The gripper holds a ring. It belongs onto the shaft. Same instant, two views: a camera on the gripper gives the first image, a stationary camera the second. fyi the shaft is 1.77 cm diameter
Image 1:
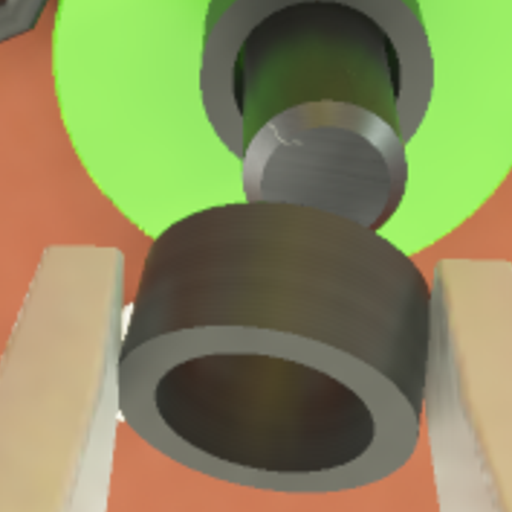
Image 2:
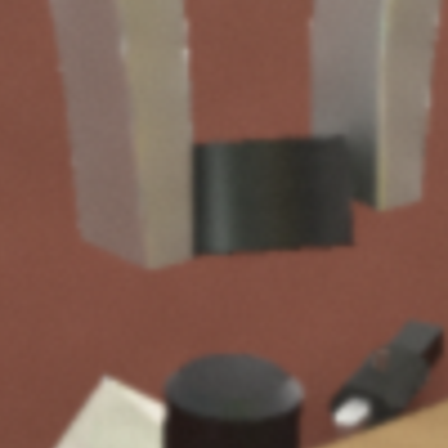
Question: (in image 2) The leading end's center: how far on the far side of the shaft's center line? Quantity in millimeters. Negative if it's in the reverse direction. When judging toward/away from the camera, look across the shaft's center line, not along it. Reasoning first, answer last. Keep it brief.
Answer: Image 2: leading end at (243, 253), shaft at (233, 375)
Image 1: leading end at (286, 293), shaft at (325, 185)
Let g be the gap along the axis, d the offset away from image 2's camera, and s the offset to the right in image 2
s ≈ 0.4 mm
In image 2 it looks 15.6 mm out along the axis: 0.91 g + 0.42 d = 15.6
In image 1 it looks -4.7 mm across the axis (right is positive): -0.72 d - 0.69 s = -4.7
Solving: g = 14.3 mm, d = 6.1 mm
Final answer: 6.1
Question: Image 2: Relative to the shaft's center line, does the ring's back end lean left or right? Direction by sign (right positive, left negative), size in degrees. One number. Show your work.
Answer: Leading end at (243, 253)
10 mm back along its center line: (237, 175)
If it were straight, that would be at (246, 180)
The difference has a component of 9.5 px left
At about 7.91 px/mm, that's 9.5 / 7.91 = 1.2 mm
Its back end leans asin(1.2 / 10) = 7° that way, so its leading end points right
Final answer: -7
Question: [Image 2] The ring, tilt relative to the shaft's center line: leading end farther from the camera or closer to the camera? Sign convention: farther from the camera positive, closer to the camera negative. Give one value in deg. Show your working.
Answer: If it were straight, the ring would be seen about 67° from end-on
It's seen about 90° from end-on
Its back end leans 90 - 67 = 23° farther from the camera, so its leading end points closer to the camera
Final answer: -23
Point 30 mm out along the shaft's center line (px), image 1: (339, 346)
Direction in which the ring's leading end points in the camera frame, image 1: [0.18, -0.78, 0.60]
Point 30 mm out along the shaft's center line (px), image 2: (244, 157)
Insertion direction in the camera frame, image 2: [-0.08, 0.89, 0.44]
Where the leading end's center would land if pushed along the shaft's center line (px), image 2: (238, 356)
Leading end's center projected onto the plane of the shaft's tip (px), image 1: (284, 221)
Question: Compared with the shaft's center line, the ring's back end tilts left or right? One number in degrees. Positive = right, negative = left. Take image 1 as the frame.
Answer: -11
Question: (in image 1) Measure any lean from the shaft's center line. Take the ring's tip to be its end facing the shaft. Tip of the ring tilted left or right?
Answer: Right
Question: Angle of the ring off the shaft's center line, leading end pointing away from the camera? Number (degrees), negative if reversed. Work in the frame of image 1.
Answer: -22
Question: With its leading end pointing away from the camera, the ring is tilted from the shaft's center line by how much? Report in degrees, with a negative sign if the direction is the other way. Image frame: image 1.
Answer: -22
